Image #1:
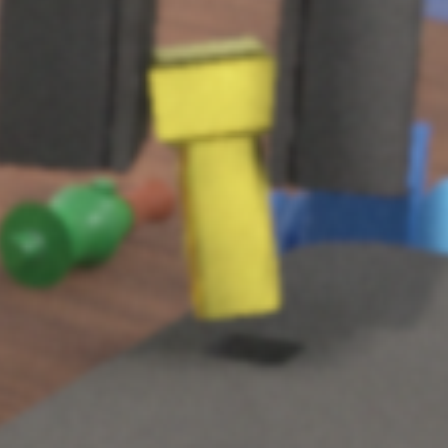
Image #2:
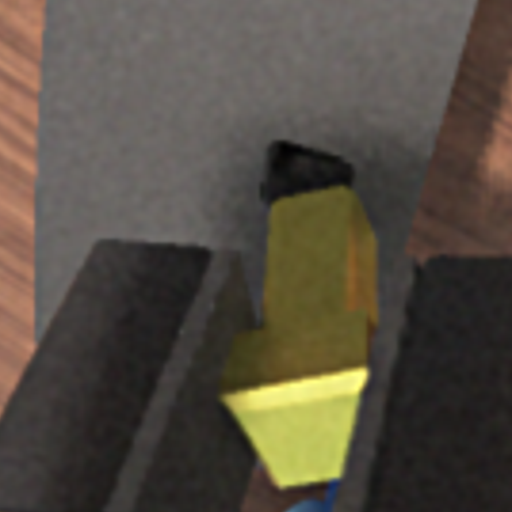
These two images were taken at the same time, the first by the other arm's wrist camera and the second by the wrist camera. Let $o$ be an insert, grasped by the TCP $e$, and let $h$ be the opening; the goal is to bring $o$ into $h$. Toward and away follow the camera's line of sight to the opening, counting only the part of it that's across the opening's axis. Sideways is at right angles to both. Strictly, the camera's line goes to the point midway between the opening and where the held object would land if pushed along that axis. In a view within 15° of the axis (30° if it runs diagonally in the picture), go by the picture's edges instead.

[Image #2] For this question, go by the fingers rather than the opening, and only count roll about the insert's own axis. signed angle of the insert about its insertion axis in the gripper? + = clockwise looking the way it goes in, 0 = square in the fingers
-9°
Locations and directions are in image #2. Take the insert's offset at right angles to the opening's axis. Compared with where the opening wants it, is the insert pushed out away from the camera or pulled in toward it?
Pushed out
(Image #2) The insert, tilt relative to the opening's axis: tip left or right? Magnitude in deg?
11° left
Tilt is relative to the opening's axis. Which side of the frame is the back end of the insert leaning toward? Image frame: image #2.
Right
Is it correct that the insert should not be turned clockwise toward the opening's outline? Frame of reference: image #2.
No
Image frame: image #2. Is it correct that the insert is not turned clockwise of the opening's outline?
Yes
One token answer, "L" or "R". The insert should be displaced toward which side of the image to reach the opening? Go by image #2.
L
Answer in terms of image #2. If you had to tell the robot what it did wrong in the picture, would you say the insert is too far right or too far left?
I'd say it's too far right.
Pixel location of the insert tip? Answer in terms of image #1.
(236, 306)
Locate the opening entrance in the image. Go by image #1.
(254, 349)
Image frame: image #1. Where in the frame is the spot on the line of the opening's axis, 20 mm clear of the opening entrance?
(268, 154)
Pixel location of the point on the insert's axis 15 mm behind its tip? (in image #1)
(219, 159)
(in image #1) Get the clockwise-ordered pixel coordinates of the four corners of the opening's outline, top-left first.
(196, 354), (231, 331), (311, 345), (279, 369)
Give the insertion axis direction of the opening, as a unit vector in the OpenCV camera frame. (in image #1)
[-0.09, 0.98, 0.16]
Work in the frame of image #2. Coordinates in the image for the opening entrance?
(305, 183)
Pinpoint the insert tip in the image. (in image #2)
(323, 225)
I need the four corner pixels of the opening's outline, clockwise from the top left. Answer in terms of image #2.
(269, 135), (357, 161), (341, 229), (256, 204)
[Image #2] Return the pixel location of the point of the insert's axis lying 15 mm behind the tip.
(320, 339)
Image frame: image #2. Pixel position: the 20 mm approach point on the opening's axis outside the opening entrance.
(252, 323)
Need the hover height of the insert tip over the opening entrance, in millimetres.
4
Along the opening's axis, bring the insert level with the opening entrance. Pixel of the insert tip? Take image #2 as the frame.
(331, 202)
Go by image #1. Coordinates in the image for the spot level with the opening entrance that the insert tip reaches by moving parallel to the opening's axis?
(233, 341)
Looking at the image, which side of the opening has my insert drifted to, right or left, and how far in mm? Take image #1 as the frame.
Left, 2 mm
